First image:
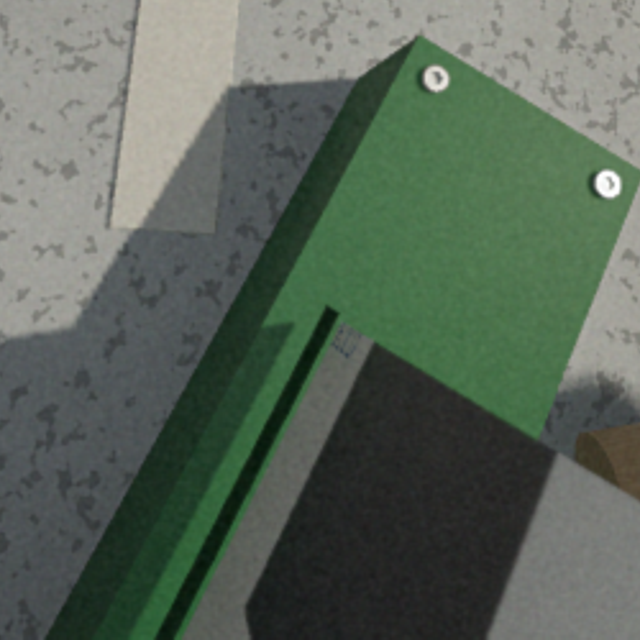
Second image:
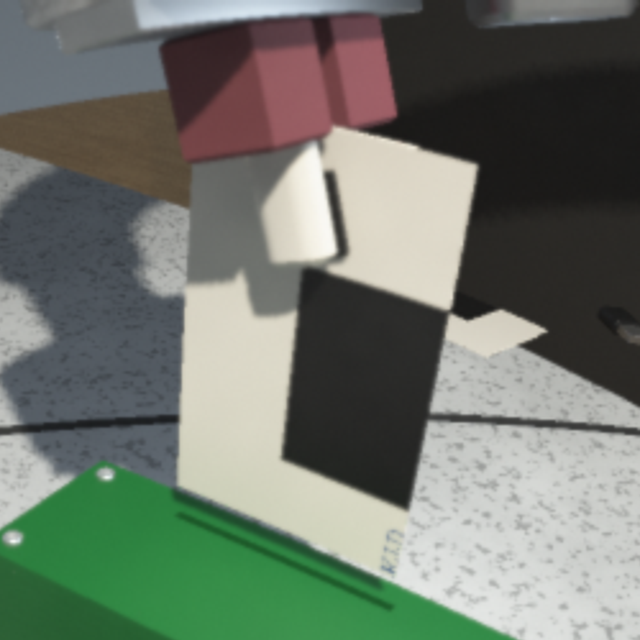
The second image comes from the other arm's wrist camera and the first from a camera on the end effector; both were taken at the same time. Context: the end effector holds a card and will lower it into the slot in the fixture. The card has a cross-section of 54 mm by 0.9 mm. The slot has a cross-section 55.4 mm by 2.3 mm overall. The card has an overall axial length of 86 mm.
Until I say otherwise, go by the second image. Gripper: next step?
It's lined up and straight, so push it straight in.
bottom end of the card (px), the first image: [241, 527]
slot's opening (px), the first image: [234, 501]
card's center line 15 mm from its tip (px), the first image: [255, 583]
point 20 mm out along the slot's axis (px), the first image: [250, 568]
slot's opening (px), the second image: [279, 558]
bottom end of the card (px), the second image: [281, 528]
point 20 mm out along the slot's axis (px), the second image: [288, 481]
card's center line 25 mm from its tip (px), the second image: [293, 427]
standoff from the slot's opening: 0.0080 m
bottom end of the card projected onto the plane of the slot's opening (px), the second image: [278, 558]
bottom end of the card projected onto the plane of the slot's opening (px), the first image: [235, 503]
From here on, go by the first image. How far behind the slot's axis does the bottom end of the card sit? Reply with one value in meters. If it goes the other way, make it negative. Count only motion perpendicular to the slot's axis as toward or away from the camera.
0.0003
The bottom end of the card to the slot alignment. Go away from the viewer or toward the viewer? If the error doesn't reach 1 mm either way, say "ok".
ok
